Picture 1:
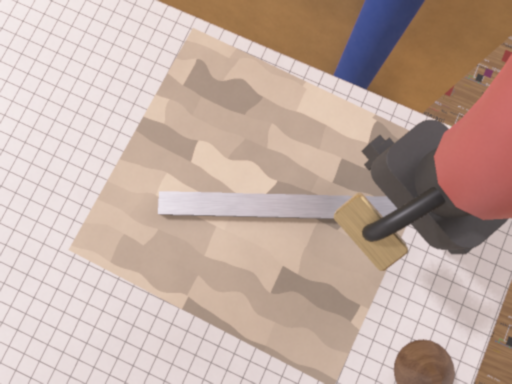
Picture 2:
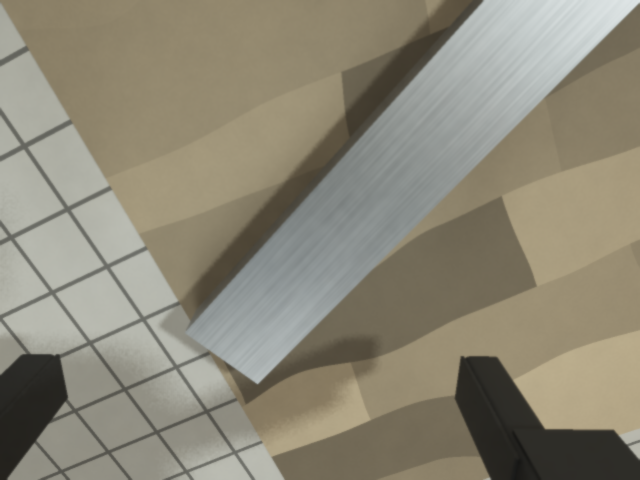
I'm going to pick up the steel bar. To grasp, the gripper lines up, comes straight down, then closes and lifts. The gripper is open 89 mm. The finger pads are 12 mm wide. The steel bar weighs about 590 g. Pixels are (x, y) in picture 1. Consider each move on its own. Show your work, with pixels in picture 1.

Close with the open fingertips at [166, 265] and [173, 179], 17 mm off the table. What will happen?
Way in: clear.
Between the pads: nothing. They close 5 mm short of it.
Answer: The fingers miss it, and close on air.

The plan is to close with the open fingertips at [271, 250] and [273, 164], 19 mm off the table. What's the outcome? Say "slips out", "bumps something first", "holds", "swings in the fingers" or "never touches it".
Way in: clear.
Between the pads: nothing. They close 7 mm short of it.
Answer: never touches it

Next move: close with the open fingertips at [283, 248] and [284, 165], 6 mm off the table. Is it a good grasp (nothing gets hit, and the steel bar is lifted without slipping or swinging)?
Way in: clear.
The fingers overlap it by 7 mm from their tips.
Width at the pads: 23 mm
Once gripped, the pads press on it head-on.
Weight: about 590 g
Center of mass: [283, 206], 1 mm horizontally from the middle of where it's gripped
The pads can hold that.
Answer: Yes.

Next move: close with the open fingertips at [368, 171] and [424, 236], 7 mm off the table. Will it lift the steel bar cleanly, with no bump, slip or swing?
Way in: clear.
The fingers overlap it by 5 mm from their tips.
Width at the pads: 33 mm
Once gripped, the pads press on it about 20° from head-on.
Weight: about 590 g
Center of mass: [283, 206], 121 mm horizontally from the middle of where it's gripped
That's more twist than the pads can resist.
Answer: No
